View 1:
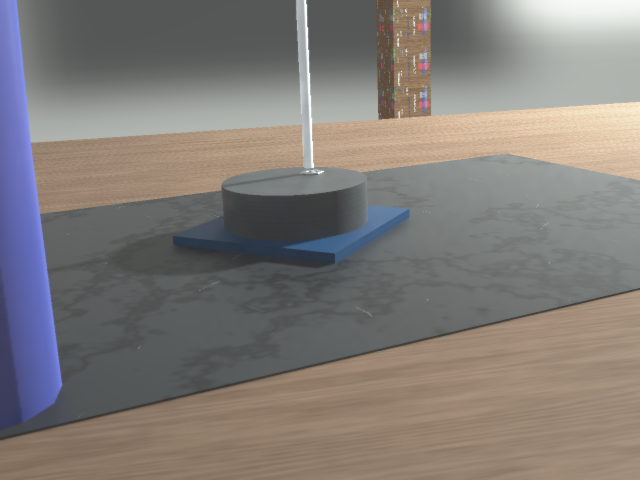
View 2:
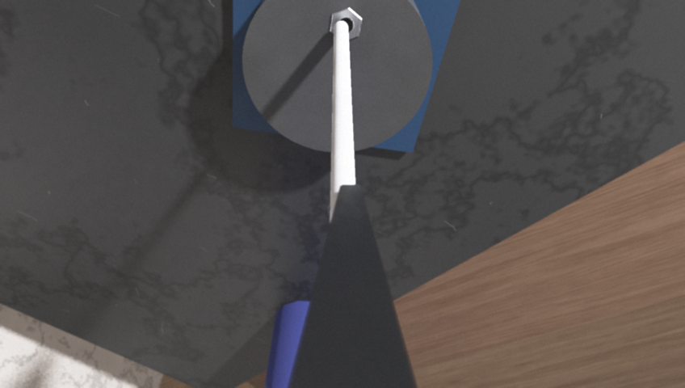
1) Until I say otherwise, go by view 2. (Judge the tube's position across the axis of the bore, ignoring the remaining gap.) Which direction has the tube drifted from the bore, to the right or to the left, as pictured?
It has drifted to the left.
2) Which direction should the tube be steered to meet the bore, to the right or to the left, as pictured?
It should be steered to the right.
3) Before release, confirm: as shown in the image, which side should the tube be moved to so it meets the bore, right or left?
Right
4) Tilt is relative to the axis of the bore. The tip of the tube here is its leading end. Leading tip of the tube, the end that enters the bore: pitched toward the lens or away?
Toward the lens
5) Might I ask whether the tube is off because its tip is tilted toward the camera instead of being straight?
Yes
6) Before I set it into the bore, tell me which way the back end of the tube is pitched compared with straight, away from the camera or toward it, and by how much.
Away from the camera by 2°
